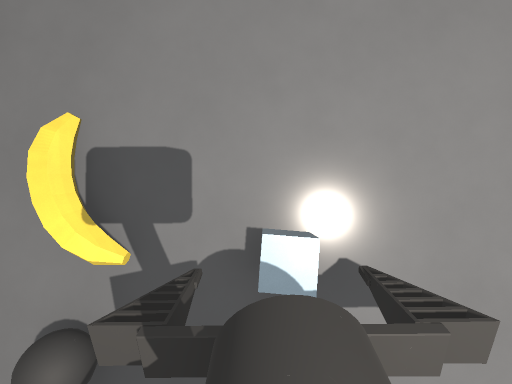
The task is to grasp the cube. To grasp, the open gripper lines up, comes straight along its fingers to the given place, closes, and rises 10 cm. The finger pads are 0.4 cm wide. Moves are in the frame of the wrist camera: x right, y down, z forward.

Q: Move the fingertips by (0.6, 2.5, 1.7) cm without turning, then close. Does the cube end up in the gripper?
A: No.
